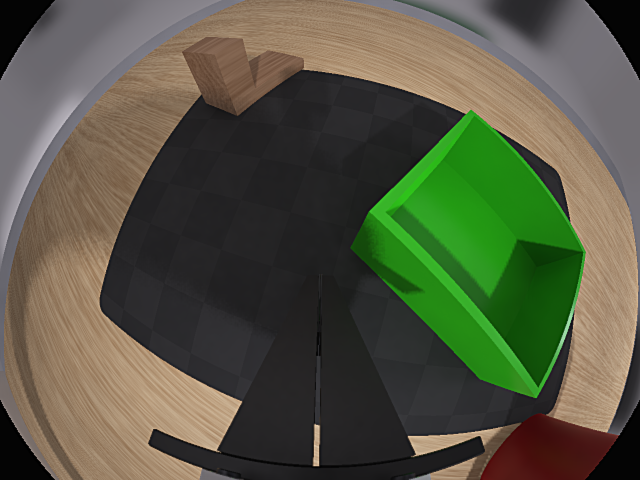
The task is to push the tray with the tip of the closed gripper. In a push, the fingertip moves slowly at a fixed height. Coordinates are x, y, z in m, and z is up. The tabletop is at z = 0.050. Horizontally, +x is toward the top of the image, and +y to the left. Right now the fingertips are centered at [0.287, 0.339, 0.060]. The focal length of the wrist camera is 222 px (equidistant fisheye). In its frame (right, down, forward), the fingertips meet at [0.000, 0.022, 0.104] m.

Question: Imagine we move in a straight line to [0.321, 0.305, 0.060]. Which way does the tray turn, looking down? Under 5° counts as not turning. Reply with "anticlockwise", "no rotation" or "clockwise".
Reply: clockwise

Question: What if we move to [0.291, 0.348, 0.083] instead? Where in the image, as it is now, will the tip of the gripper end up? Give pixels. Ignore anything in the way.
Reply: [296, 272]

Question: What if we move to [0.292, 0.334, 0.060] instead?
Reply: [331, 277]

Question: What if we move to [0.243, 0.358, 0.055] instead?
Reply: [281, 373]

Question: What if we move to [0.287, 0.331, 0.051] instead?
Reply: [337, 288]
